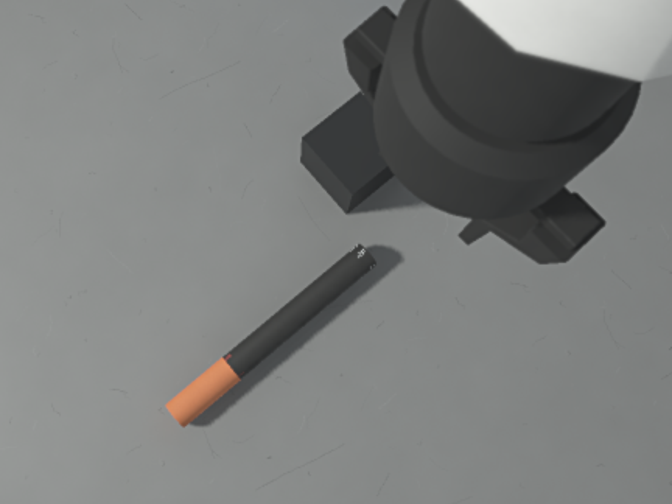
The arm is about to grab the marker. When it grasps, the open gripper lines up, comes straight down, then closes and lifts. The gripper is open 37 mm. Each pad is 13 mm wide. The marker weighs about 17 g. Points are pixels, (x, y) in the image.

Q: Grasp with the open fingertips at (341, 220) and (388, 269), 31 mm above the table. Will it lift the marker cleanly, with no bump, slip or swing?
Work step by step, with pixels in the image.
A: Way in: clear.
Between the pads: nothing. They close 15 mm short of it.
Answer: No
